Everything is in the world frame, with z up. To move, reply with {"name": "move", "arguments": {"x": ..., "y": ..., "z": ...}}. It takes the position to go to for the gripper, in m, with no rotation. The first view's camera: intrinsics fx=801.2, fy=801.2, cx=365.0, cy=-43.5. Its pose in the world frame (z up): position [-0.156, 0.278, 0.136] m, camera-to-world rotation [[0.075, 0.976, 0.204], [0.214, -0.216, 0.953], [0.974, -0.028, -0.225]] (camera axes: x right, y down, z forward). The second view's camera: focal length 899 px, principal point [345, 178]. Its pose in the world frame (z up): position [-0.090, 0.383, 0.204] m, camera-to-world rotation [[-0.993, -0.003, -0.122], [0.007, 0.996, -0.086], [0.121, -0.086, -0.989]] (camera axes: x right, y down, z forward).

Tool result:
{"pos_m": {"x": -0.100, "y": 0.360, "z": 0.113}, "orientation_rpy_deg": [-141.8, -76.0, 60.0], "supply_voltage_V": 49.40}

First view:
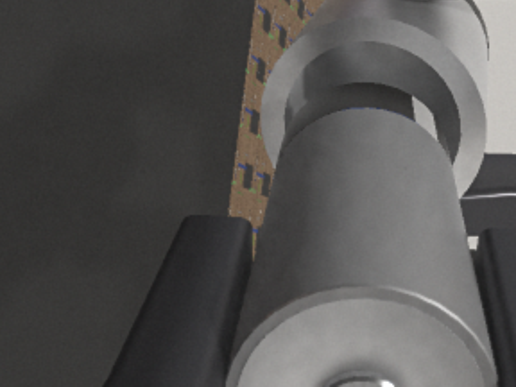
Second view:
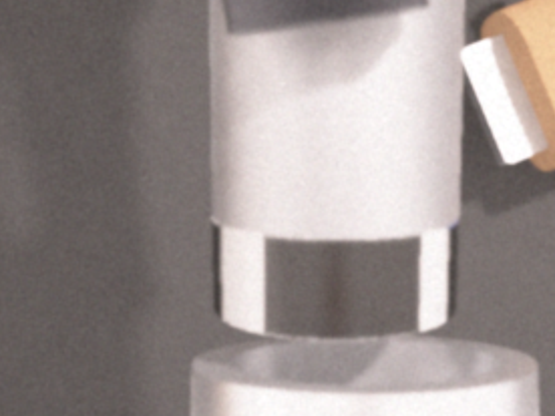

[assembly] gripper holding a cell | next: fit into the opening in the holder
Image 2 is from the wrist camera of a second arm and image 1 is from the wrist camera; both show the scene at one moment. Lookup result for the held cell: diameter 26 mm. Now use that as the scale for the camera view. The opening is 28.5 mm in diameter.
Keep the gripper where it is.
{"name": "move", "arguments": {"x": -0.100, "y": 0.360, "z": 0.113}}
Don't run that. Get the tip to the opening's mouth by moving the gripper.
{"name": "move", "arguments": {"x": -0.103, "y": 0.366, "z": 0.113}}
